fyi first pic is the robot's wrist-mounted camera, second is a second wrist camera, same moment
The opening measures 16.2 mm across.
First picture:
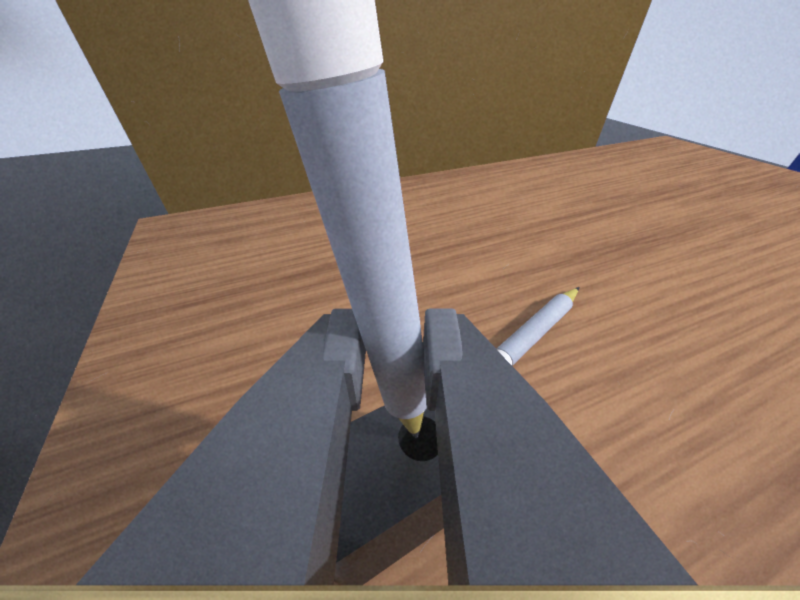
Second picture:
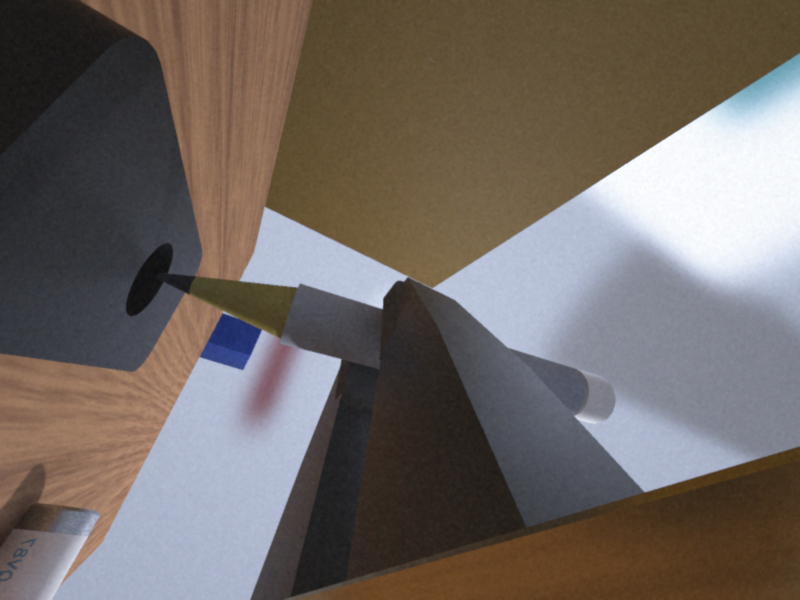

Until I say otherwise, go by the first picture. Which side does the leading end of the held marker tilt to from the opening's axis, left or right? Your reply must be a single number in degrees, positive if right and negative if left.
8
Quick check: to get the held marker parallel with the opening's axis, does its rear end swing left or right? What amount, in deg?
right, 8 degrees
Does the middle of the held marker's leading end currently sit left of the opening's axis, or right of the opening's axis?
left
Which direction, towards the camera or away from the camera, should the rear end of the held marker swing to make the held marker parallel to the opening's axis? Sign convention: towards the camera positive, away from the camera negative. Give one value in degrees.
-1
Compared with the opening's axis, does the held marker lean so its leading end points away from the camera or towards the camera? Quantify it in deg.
away, 1 degree
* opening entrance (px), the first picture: (421, 437)
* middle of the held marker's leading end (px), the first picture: (415, 436)
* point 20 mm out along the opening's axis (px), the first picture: (423, 408)
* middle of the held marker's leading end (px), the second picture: (159, 276)
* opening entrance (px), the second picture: (151, 279)
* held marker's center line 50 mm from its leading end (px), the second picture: (389, 341)
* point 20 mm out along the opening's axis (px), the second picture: (251, 315)
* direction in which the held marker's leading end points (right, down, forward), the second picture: [-0.92, -0.30, -0.26]
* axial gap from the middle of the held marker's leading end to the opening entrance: 1.3 mm
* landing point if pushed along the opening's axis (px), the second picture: (151, 273)
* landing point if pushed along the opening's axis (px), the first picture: (415, 437)
